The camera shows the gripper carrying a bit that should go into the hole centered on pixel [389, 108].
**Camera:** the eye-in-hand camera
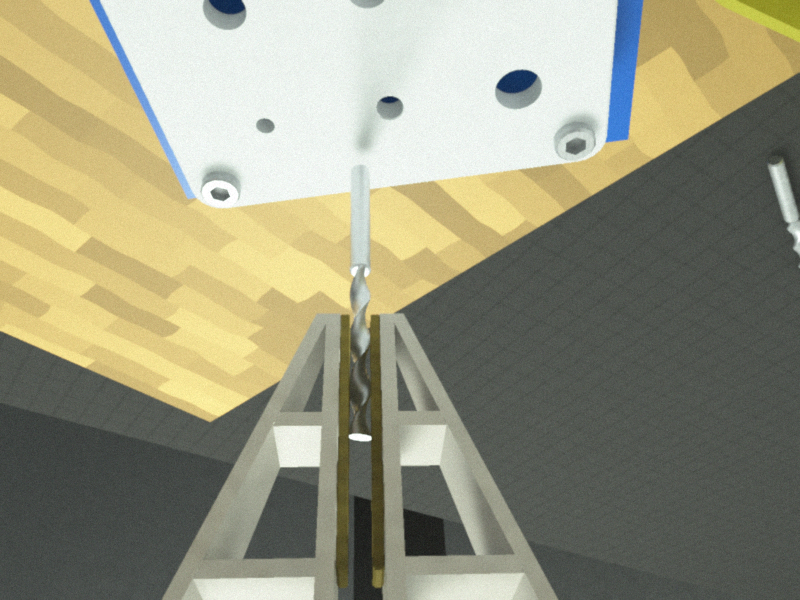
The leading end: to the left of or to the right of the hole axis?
Left

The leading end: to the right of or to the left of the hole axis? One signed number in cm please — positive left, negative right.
0.50

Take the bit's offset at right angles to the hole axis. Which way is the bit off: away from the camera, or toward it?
away

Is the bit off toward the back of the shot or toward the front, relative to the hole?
Toward the back

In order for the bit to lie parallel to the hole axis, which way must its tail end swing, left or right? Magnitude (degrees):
0 degrees

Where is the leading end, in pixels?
x=360, y=170

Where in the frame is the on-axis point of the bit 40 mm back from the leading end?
x=360, y=372

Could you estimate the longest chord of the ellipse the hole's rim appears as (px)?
27 px

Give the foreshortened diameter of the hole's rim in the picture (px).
23 px

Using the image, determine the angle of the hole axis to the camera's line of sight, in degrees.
37 degrees

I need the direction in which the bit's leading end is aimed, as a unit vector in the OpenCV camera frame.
[-0.03, -0.77, 0.63]

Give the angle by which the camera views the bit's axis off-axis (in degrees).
41 degrees

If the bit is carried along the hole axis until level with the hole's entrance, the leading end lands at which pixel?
x=360, y=159

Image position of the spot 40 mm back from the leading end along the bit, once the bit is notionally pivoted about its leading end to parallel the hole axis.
x=360, y=372

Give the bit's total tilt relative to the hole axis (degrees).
0 degrees
